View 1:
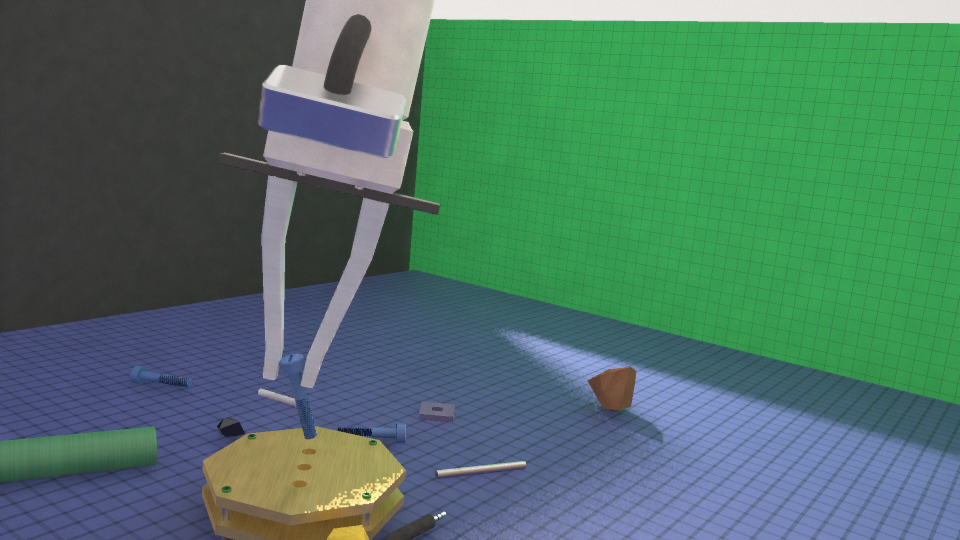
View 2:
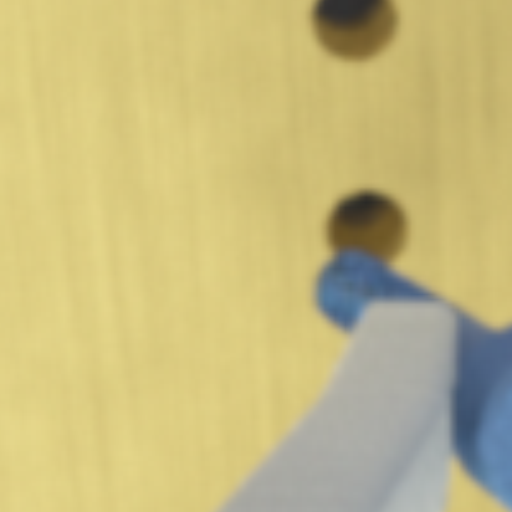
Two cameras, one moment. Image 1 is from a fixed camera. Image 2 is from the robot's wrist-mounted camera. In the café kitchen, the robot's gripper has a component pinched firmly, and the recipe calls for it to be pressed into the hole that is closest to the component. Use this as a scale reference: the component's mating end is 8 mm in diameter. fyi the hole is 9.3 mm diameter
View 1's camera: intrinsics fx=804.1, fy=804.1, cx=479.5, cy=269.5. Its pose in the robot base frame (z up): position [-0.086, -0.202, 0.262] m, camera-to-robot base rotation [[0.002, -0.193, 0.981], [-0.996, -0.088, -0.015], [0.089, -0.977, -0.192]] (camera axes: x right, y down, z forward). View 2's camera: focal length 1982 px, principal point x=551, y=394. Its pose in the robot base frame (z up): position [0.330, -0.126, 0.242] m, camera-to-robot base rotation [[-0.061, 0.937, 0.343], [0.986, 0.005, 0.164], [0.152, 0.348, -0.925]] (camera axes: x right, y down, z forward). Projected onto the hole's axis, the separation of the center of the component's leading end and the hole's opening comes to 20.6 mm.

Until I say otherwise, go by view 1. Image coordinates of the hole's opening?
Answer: x=304, y=467
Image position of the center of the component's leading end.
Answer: x=310, y=436
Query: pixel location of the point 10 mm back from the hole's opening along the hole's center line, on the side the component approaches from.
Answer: x=305, y=452
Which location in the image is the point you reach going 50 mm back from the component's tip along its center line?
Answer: x=292, y=363
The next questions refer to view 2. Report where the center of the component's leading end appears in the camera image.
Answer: x=349, y=288
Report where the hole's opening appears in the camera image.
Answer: x=367, y=231
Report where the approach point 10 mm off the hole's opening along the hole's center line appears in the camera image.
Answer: x=373, y=257
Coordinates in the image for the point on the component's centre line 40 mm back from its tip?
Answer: x=505, y=389
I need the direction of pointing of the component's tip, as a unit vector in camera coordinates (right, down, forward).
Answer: [-0.41, -0.25, 0.88]
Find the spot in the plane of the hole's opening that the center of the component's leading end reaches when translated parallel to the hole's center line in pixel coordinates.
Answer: x=338, y=231
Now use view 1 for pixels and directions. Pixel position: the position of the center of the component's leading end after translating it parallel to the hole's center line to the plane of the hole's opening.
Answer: x=309, y=467
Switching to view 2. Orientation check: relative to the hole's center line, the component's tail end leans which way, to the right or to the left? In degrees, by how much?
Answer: right, 16°
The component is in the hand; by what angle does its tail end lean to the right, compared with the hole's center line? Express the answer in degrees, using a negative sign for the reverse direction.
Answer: 16
